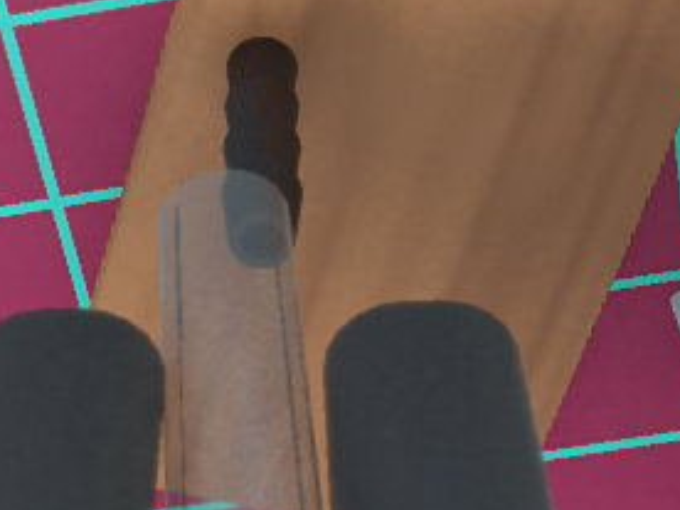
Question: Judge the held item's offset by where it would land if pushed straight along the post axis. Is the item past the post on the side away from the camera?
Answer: No

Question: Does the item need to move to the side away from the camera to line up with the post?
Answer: Yes

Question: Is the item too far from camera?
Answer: No

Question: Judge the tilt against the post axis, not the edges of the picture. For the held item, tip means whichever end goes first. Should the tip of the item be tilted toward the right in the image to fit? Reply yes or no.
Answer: yes

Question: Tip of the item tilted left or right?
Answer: Left

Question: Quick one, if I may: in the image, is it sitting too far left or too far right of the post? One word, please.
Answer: left

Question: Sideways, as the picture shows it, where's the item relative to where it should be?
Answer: Too far left

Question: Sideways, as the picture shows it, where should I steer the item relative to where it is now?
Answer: Further right

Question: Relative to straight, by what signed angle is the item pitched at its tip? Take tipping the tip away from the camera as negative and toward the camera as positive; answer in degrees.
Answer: +10°
